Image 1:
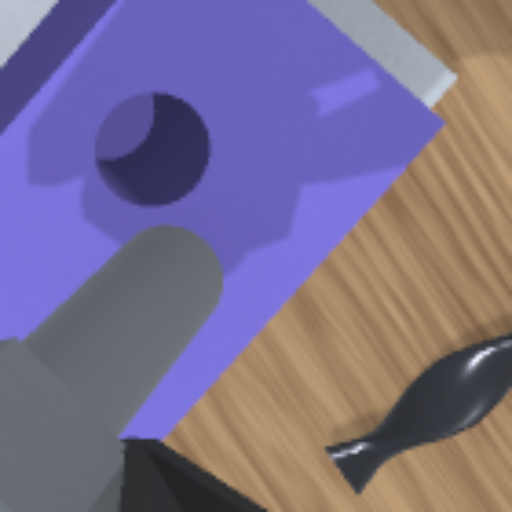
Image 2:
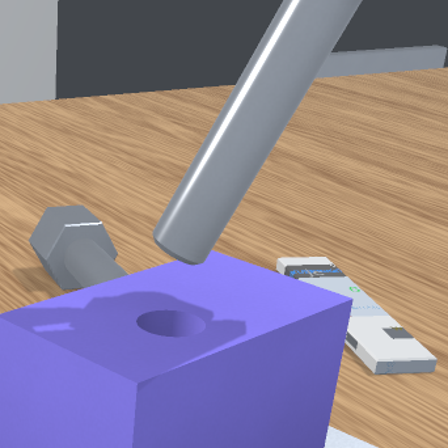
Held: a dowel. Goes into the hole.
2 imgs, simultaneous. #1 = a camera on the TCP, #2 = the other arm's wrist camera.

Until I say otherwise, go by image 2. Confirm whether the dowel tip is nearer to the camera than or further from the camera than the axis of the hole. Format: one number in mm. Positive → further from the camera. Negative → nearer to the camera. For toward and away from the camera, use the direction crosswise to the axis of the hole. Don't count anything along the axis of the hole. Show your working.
Image 2: leading end at x=175, y=251, hole at x=171, y=323
Image 1: leading end at x=171, y=274, hole at x=152, y=150
Let g be the gap along the axis, d the offset away from image 2's camera, and s the offset to the right in image 2
s ≈ -0.5 mm
In image 2 it looks 15.7 mm out along the axis: 0.93 g + 0.38 d = 15.7
In image 1 it looks 10.4 mm across the axis (down is positive): 0.77 d + 0.64 s = 10.4
Solving: g = 11.2 mm, d = 13.9 mm
=> 13.9

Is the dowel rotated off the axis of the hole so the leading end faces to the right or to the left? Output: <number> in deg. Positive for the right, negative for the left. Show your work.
Leading end at x=175, y=251
50 mm back along its center line: x=302, y=34
If it were straight, that would be at x=198, y=5
The difference has a component of 107.5 px to the right
At about 5.09 px/mm, that's 107.5 / 5.09 = 21.1 mm
Its tail end leans asin(21.1 / 50) = 25° that way, so its leading end points to the left
=> -25

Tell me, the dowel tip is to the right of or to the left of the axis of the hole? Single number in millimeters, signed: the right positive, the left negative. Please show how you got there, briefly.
Leading end at x=175, y=251, hole at x=171, y=323
Gap along the axis ≈ 11.3 mm
Pushed straight in, it lands at x=170, y=299
Its miss has a component of 2.4 px to the left
Scale that way ≈ 4.49 px/mm
Offset = 2.4 / 4.49 = 0.5 mm
=> -0.5
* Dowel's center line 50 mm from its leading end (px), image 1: x=47, y=413
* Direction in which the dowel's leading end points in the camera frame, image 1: [0.40, -0.20, 0.90]
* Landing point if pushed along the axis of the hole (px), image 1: x=154, y=254
